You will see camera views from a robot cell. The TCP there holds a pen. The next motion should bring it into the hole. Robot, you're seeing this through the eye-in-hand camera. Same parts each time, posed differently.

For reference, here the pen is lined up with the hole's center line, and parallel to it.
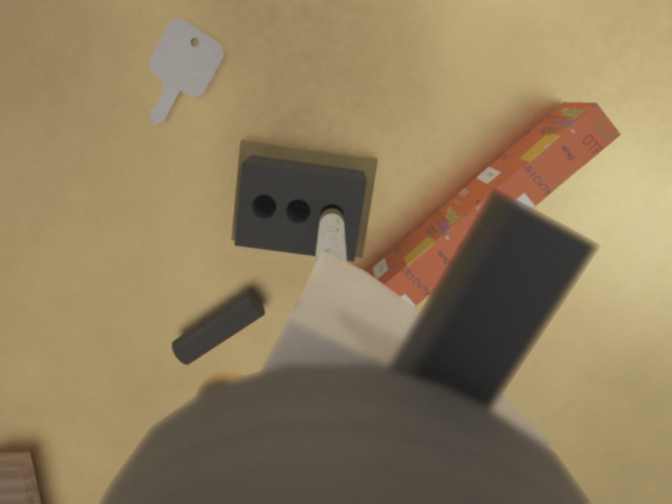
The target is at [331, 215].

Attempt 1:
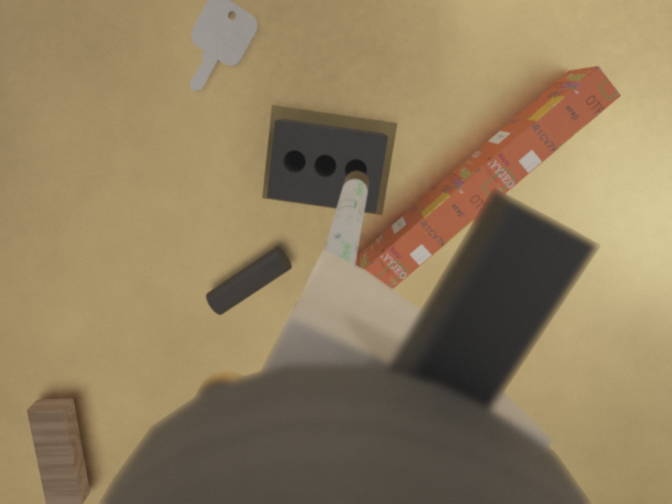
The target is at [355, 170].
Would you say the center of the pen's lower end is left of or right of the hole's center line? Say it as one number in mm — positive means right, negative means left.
-0.1

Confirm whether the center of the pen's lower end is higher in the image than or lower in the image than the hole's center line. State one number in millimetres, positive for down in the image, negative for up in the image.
0.1

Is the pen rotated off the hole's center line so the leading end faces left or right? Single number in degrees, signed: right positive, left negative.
5.1
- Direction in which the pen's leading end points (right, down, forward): [0.11, -0.43, 0.90]

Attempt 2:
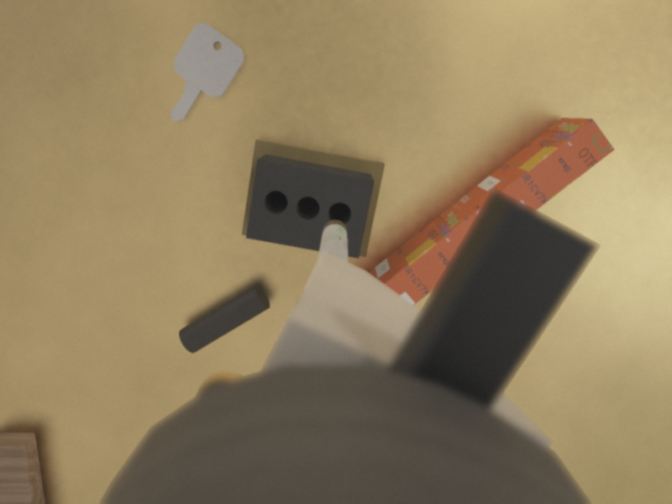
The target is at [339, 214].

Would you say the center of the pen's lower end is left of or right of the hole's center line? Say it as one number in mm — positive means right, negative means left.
-1.9

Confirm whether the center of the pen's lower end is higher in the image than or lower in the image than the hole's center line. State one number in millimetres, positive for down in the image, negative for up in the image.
3.3

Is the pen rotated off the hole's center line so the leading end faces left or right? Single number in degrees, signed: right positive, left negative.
0.4
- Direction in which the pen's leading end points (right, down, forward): [0.01, -0.22, 0.98]

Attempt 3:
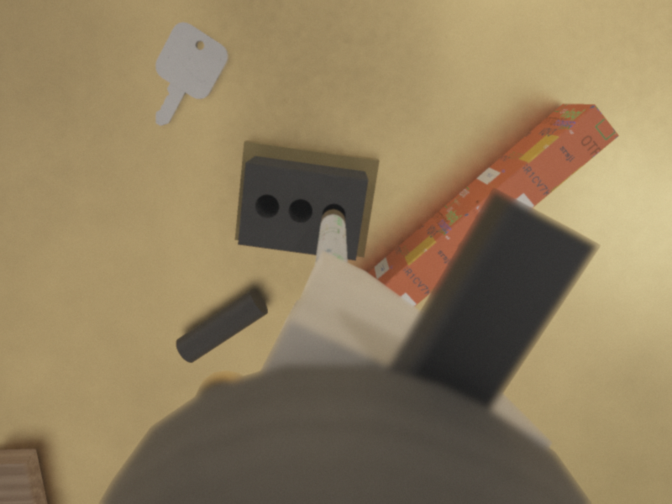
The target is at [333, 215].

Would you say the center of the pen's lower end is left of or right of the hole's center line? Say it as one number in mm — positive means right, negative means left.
-0.2

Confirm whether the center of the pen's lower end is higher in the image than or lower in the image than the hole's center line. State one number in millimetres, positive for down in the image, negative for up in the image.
-0.1

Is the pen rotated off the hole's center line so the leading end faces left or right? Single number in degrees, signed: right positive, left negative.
0.0
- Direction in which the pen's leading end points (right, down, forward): [0.00, -0.27, 0.96]

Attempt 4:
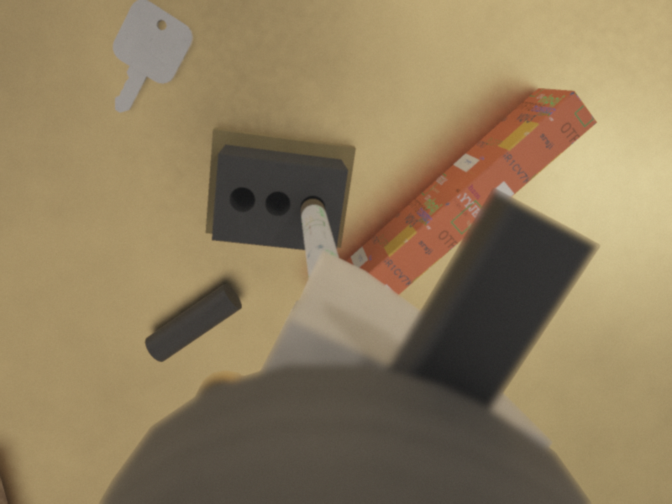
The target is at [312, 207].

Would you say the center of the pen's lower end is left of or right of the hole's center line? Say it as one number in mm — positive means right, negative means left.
-0.2

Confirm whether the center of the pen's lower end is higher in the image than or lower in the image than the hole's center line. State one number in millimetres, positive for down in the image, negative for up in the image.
0.2

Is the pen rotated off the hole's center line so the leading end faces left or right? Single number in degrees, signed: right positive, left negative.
0.0
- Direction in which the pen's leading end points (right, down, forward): [-0.09, -0.31, 0.95]

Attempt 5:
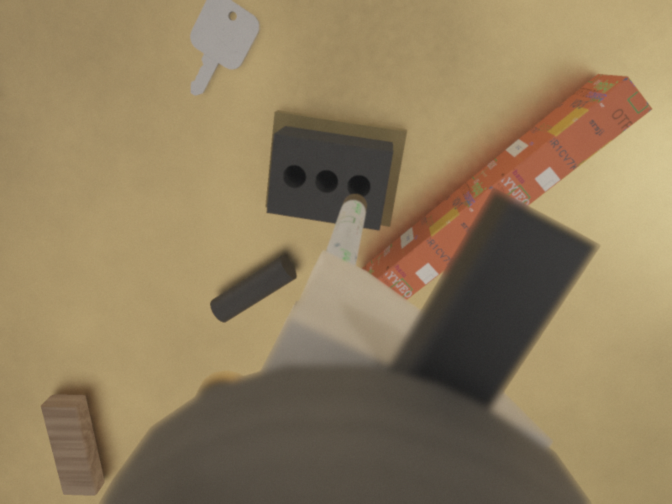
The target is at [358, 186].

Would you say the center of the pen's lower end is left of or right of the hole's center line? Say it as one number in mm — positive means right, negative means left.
-0.4

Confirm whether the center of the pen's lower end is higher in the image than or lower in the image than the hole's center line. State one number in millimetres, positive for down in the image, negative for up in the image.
2.7

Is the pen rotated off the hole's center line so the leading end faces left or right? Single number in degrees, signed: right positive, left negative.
0.9
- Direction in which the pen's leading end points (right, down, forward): [0.10, -0.34, 0.94]

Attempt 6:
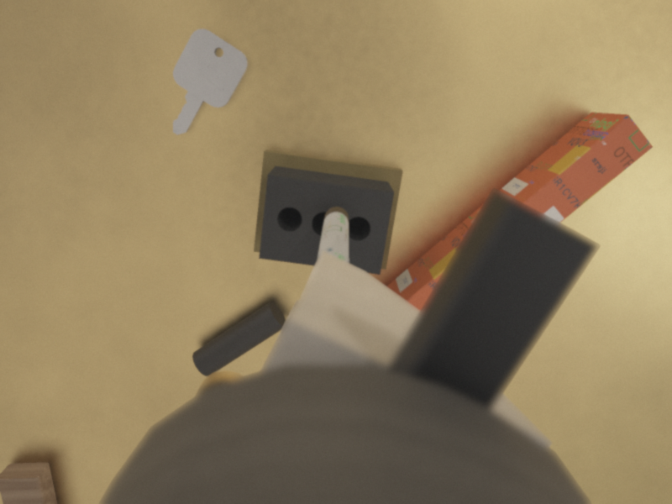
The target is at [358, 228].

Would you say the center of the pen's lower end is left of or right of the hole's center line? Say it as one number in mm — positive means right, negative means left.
-8.9

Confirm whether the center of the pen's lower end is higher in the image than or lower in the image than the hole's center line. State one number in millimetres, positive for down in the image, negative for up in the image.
-5.2

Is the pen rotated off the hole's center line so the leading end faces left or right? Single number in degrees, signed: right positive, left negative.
0.9
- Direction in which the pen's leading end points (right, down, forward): [0.02, -0.28, 0.96]

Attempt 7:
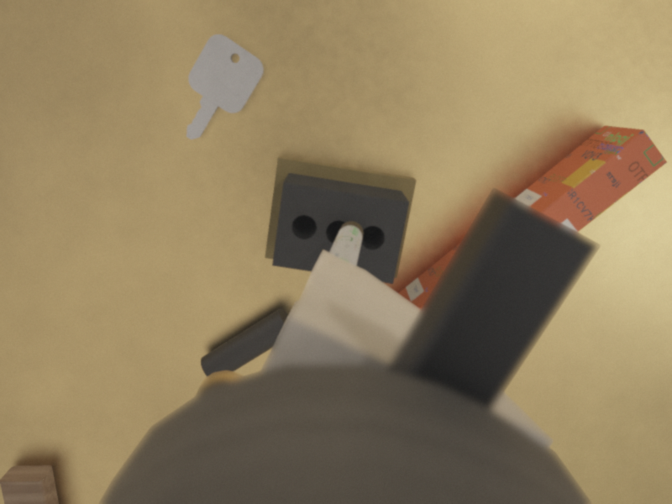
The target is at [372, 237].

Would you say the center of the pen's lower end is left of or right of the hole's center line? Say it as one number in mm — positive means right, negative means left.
-8.7

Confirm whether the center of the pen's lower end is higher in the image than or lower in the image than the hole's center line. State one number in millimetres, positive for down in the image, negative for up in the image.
-2.9

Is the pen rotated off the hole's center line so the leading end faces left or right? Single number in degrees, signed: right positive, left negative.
5.1
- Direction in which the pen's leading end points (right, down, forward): [0.09, -0.21, 0.97]
